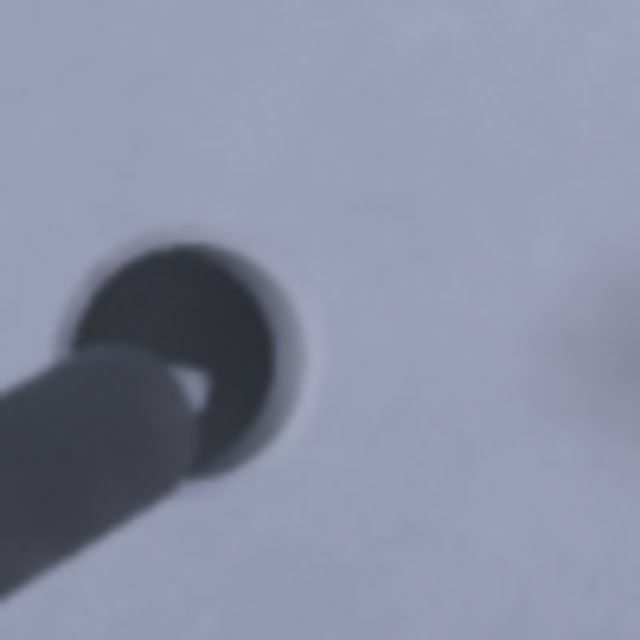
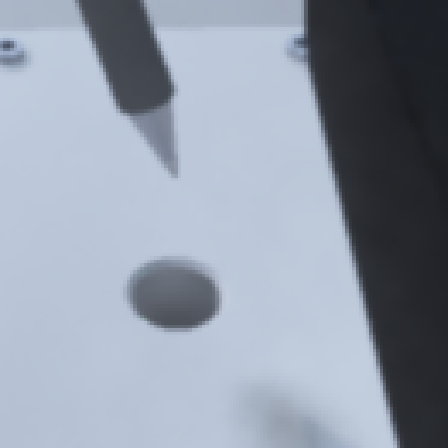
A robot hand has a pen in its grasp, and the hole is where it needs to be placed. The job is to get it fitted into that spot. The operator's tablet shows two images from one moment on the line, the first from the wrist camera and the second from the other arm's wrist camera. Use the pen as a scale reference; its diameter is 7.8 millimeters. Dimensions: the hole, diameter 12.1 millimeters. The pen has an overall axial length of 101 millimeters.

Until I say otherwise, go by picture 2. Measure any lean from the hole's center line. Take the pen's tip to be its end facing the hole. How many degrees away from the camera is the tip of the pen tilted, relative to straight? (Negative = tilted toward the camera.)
-14°
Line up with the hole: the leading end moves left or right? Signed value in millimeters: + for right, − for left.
+1.0
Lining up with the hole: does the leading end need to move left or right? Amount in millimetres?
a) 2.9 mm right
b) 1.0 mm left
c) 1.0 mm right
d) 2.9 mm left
c
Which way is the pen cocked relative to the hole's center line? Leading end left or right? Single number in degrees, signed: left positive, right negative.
-21
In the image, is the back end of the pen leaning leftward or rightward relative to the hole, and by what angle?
Leftward, 21°
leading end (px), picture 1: [201, 380]
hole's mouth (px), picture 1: [188, 363]
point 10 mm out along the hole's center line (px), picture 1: [200, 363]
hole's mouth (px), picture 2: [176, 293]
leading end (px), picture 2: [175, 176]
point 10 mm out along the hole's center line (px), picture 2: [179, 239]
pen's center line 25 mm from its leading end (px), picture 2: [111, 6]
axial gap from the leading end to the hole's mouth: 21.0 mm
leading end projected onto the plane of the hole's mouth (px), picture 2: [169, 292]
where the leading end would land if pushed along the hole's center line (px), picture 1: [174, 378]
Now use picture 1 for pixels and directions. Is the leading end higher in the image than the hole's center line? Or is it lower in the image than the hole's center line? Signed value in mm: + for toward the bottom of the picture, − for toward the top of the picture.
+0.8
